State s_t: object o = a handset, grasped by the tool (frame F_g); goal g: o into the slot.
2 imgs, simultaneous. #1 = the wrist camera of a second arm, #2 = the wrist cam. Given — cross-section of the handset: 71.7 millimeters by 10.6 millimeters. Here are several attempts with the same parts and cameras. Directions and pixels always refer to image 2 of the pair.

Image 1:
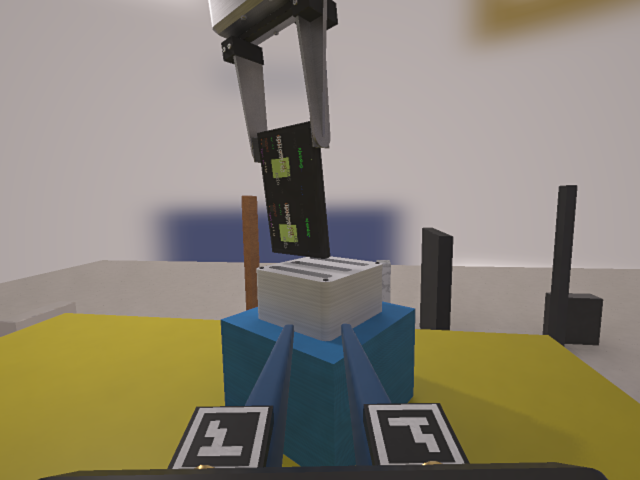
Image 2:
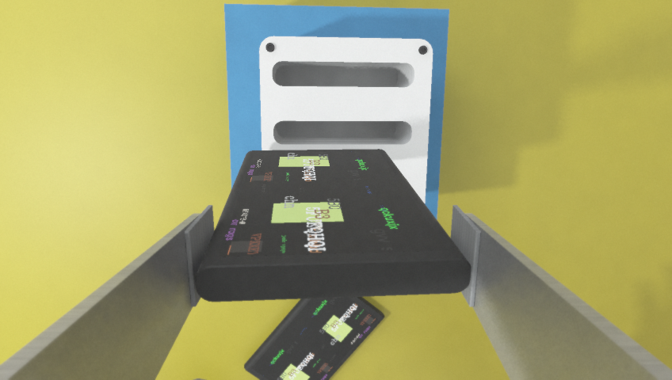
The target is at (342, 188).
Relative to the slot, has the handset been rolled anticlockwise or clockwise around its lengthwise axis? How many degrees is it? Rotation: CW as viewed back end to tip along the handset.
Anticlockwise, 1°

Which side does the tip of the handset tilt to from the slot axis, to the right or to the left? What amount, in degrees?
0°

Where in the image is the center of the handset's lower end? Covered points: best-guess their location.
(316, 159)

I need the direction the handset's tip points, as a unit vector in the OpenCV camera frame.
[-0.08, -0.33, 0.94]

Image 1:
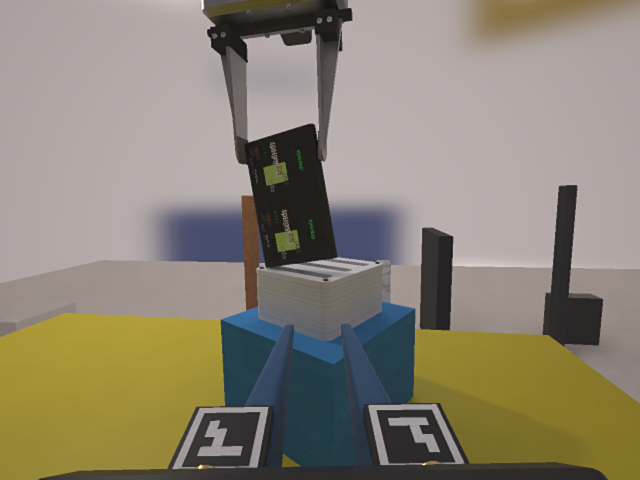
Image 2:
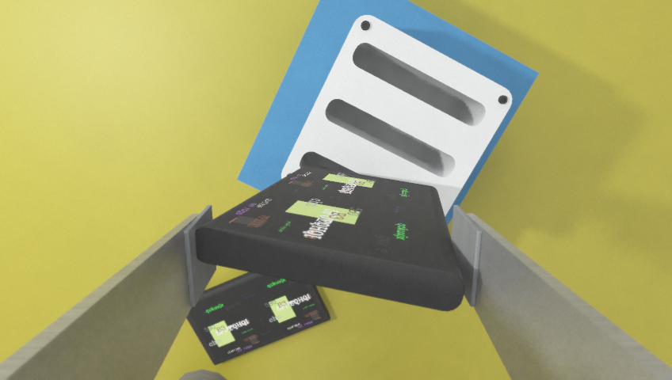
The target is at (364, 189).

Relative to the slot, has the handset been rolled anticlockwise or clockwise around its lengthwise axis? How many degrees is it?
Anticlockwise, 19°

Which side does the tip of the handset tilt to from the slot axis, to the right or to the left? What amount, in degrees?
Right, 10°

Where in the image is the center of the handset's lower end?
(366, 185)

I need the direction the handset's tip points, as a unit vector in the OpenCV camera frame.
[0.17, -0.19, 0.97]

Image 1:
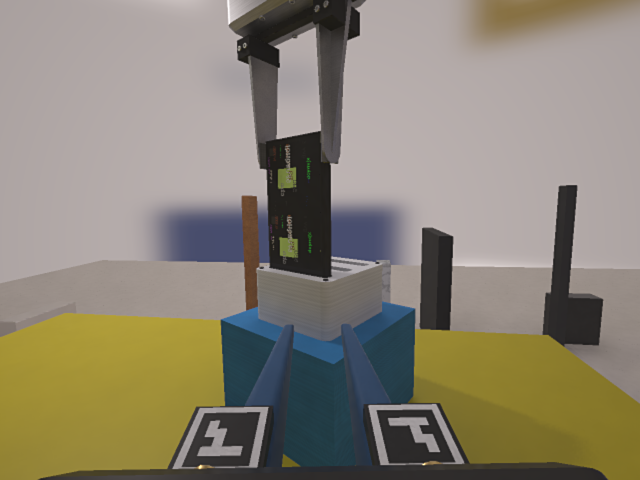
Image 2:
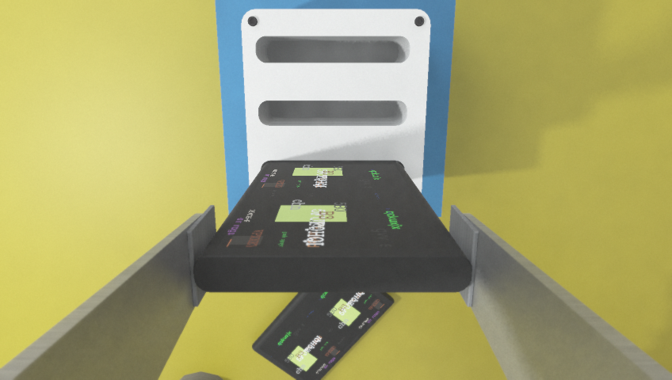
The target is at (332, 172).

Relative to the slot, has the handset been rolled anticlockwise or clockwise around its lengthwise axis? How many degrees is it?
0°

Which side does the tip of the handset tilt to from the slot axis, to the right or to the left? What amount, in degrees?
0°

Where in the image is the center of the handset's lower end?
(332, 172)

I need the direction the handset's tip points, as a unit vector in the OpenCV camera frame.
[0.00, -0.26, 0.96]

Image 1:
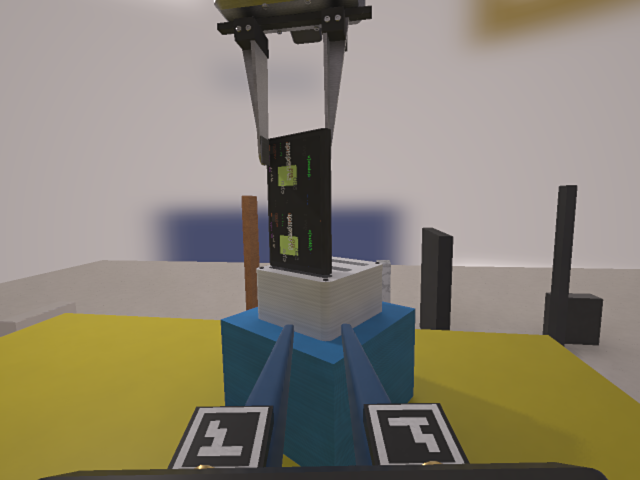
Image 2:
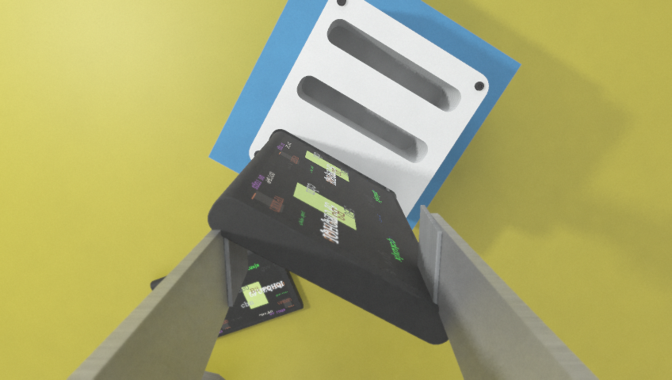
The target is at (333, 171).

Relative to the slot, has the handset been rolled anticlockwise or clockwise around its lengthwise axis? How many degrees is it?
0°

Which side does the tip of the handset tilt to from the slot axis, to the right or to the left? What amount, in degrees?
0°

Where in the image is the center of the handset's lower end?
(334, 172)

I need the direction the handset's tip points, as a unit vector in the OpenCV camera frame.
[0.00, -0.26, 0.96]

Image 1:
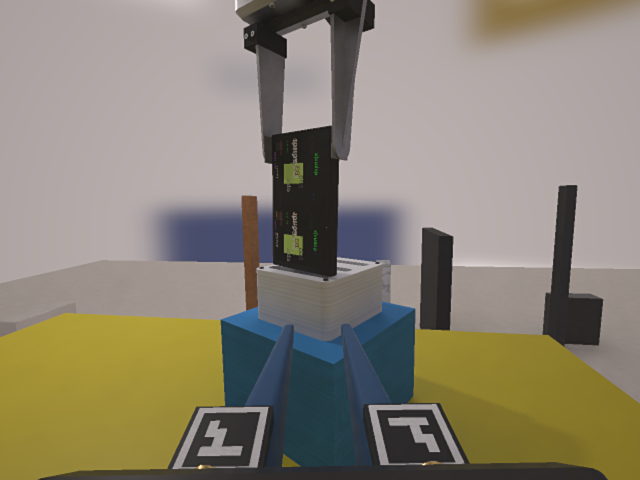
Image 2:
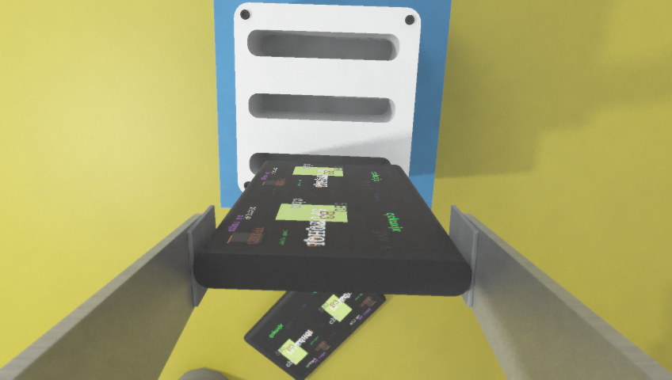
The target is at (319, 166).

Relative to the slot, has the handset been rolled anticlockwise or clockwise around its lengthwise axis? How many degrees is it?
0°

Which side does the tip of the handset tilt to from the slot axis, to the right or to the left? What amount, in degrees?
Left, 2°

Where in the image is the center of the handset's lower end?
(332, 172)

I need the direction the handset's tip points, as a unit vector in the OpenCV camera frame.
[0.00, -0.26, 0.96]

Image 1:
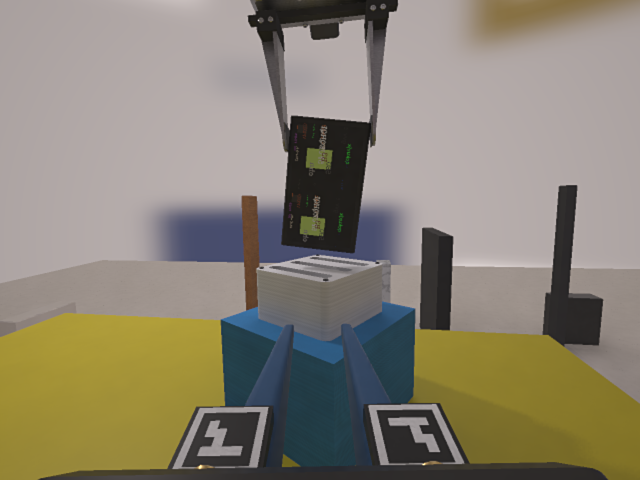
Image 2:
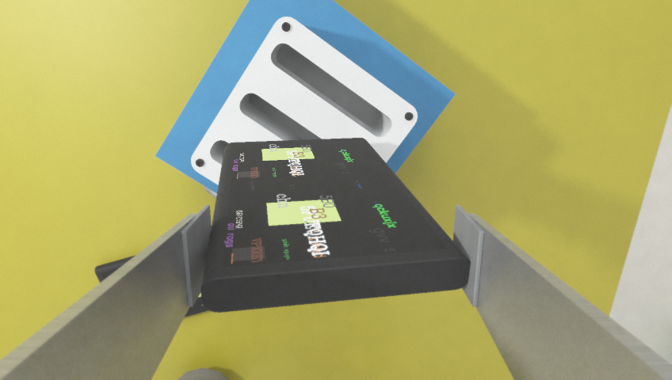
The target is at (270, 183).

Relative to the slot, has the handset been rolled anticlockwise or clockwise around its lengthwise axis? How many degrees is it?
Anticlockwise, 35°

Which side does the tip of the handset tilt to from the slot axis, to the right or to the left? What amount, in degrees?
Left, 7°

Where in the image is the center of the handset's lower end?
(298, 149)

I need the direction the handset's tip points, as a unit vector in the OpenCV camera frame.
[-0.17, -0.38, 0.91]
